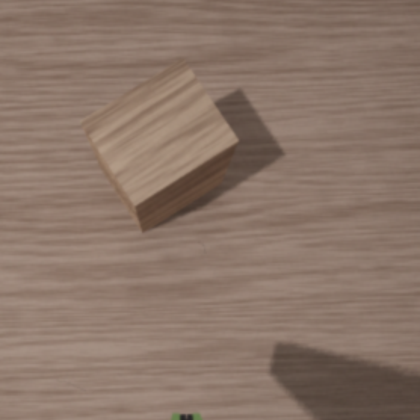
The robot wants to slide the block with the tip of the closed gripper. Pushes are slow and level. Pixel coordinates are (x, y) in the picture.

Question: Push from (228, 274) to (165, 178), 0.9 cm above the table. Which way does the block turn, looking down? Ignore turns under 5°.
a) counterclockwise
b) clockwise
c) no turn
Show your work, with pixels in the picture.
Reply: In the picture, it goes mostly up.
The center of mass is at (160, 156). Projected to the push's height, it's at (160, 171).
The push's line passes through the center of mass.
Pushing up, through the center of mass, slides it with almost no turn.
Answer: c
